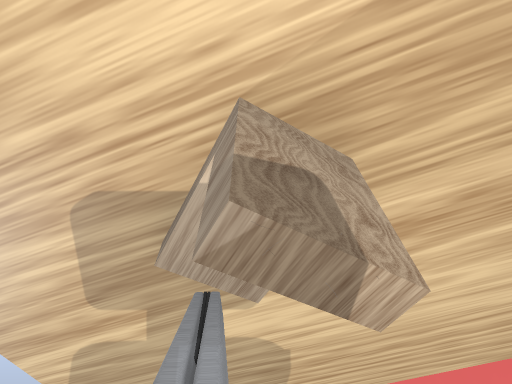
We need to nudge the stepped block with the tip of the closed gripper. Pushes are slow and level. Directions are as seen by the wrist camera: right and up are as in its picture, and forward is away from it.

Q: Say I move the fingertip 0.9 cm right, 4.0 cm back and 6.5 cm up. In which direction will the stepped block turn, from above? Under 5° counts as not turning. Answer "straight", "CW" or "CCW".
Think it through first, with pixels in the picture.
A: The push goes from (209, 303) to (222, 114).
In the picture, it goes mostly up.
The center of mass is at (267, 212). Projected to the push's height, it's at (267, 222).
The push's line passes left of the center of mass.
Pushing up, left of the center of mass, turns it clockwise.
Answer: CW
